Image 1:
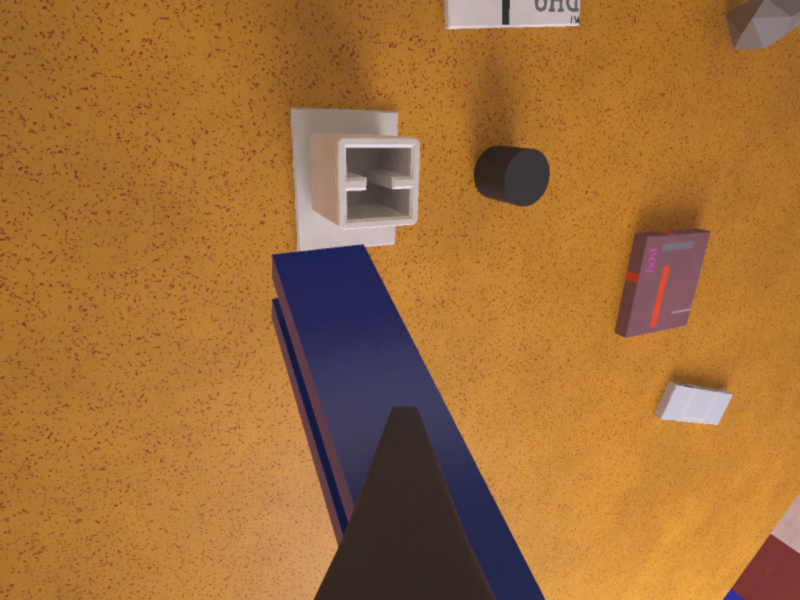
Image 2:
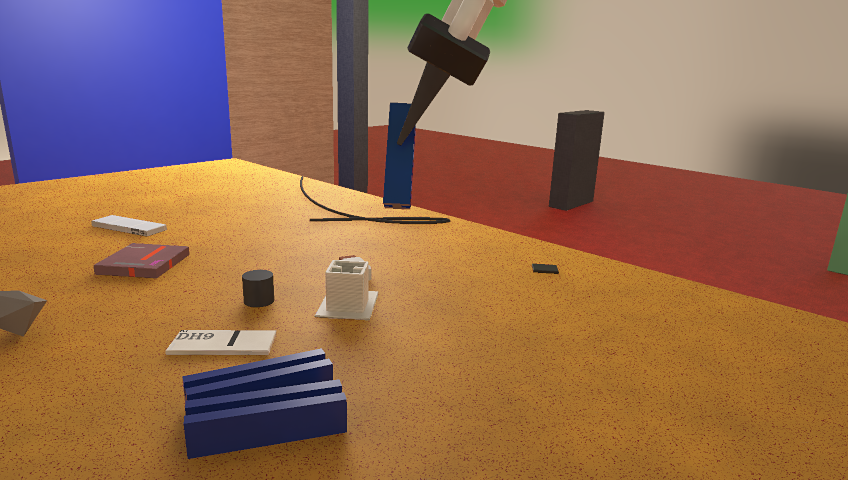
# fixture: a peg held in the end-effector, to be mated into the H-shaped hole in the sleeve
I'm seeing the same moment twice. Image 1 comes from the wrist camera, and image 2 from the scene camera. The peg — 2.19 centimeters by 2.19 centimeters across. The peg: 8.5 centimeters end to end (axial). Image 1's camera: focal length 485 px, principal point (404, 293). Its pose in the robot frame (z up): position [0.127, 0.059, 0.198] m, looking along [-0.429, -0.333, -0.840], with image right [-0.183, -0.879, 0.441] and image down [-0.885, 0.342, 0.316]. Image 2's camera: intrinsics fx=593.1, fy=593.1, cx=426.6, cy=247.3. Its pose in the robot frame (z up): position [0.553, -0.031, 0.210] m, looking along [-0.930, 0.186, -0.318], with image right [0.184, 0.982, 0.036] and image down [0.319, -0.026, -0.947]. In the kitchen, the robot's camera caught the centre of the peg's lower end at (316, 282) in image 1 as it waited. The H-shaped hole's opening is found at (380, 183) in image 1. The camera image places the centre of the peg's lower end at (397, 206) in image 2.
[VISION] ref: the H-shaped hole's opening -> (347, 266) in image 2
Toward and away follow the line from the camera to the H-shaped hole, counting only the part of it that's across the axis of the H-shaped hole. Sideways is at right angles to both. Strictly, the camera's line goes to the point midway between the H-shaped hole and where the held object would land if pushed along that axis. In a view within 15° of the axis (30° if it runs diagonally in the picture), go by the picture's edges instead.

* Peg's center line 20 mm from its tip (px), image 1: (340, 343)
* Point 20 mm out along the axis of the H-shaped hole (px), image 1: (405, 191)
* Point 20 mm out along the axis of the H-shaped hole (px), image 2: (347, 243)
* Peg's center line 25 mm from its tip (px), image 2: (398, 176)
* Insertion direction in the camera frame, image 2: [-0.04, 0.95, 0.32]
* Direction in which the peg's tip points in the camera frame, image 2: [-0.06, 0.99, -0.14]
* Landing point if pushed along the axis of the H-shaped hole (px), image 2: (395, 262)
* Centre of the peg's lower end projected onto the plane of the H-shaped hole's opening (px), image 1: (274, 238)
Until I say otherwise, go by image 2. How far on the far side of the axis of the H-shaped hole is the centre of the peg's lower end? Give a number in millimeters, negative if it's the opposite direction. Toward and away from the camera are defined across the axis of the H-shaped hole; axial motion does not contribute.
12
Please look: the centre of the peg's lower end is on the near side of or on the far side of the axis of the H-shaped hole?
Far side
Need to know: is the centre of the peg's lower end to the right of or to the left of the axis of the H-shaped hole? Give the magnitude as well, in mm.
40 mm right
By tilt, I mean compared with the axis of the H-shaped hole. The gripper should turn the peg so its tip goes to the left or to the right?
So the tip goes to the right.
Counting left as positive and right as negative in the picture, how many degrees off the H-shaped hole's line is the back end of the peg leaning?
-4°
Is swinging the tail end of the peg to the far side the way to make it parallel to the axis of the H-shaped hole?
No
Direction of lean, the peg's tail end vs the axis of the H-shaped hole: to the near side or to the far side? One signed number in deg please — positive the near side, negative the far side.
-26
